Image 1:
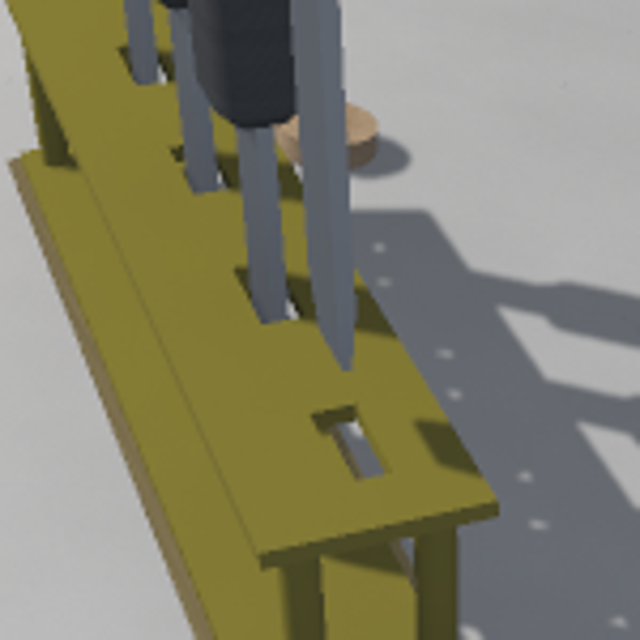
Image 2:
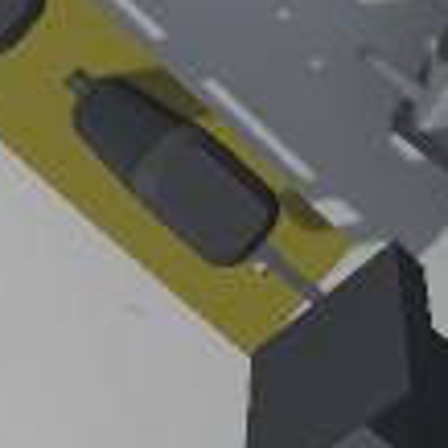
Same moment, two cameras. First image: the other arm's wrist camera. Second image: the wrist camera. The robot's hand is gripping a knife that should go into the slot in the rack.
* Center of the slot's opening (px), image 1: [350, 442]
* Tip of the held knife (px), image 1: [335, 349]
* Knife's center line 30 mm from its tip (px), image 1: [319, 96]
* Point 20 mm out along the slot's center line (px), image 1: [341, 288]
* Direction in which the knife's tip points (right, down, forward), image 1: [-0.01, 0.73, 0.68]
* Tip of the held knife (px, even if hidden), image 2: [243, 236]
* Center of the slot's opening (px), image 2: [245, 239]
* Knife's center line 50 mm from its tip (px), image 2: [340, 318]
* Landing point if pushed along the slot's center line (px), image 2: [228, 223]
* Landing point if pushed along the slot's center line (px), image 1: [339, 422]
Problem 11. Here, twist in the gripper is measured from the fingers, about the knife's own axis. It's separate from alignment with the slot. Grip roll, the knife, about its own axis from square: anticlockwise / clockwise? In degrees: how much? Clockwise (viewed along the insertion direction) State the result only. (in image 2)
0.0°
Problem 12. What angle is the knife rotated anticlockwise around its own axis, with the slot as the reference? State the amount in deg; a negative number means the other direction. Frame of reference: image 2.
0.0
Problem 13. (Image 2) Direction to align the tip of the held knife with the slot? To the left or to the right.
Right
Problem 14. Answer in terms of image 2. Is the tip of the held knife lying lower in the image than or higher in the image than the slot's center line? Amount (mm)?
Higher, 2.9 mm
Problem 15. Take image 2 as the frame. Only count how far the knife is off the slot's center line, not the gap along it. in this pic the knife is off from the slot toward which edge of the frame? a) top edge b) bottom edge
a
